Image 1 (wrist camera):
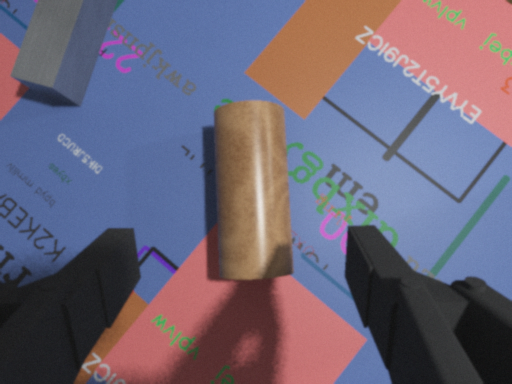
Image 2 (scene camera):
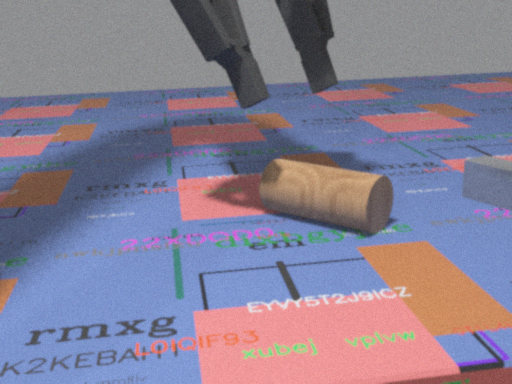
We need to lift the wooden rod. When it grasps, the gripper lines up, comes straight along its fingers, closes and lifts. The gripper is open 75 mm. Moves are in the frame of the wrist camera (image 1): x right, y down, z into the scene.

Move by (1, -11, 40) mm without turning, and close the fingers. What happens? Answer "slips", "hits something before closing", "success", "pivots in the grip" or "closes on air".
closes on air
